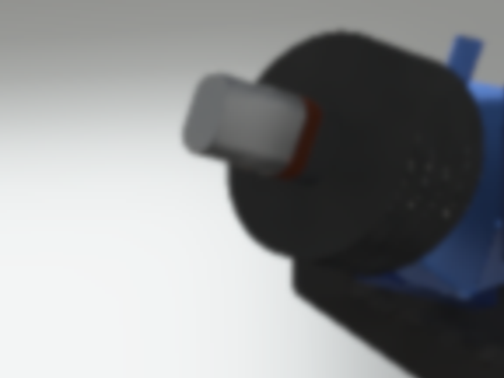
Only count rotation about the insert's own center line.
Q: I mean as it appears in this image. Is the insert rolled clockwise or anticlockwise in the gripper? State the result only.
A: clockwise
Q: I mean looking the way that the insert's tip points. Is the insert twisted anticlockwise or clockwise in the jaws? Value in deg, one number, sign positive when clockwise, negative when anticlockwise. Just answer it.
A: -21.5
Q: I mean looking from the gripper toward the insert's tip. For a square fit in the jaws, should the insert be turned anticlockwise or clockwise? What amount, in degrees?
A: clockwise, 21.5°
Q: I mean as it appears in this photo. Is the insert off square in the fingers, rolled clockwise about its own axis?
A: yes
